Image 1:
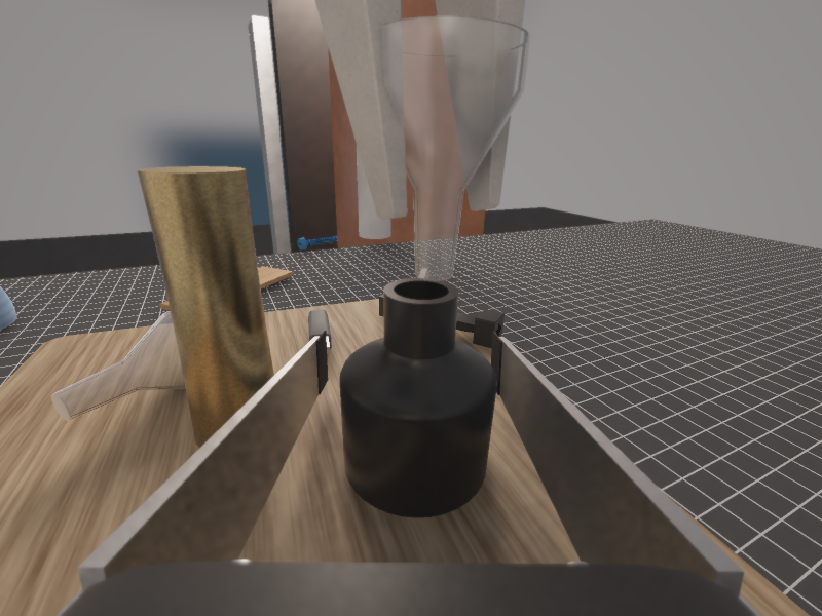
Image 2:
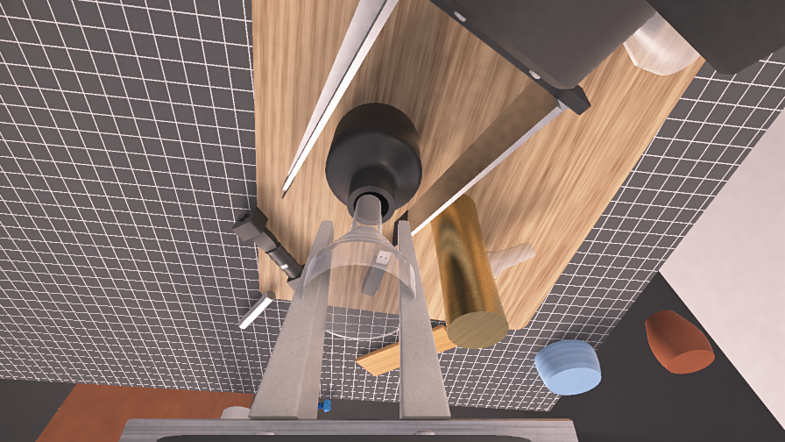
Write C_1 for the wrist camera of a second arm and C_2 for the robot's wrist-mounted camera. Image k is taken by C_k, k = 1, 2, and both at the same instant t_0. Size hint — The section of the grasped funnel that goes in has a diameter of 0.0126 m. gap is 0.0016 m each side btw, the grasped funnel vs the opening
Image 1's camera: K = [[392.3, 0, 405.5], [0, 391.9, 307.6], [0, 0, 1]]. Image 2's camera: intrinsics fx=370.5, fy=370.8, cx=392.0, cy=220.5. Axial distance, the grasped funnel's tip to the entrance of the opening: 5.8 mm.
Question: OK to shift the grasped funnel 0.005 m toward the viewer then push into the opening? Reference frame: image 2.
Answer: Not yet. That move goes the wrong way. Shift the grasped funnel 0.005 m away from the viewer. Then slide it straight in.
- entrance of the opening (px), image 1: (421, 289)
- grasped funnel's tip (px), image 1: (433, 275)
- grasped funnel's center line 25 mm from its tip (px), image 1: (439, 178)
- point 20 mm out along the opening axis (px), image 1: (423, 219)
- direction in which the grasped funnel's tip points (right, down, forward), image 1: [-0.03, 0.92, 0.39]
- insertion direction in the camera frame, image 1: [-0.02, 0.92, 0.39]
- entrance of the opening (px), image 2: (371, 206)
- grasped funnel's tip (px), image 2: (368, 204)
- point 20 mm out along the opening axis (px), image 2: (368, 235)
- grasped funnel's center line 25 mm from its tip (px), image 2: (364, 243)
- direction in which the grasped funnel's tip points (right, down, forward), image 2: [0.01, -0.61, 0.80]
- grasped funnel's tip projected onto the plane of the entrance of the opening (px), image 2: (369, 197)
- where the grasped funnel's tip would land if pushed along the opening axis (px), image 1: (432, 295)
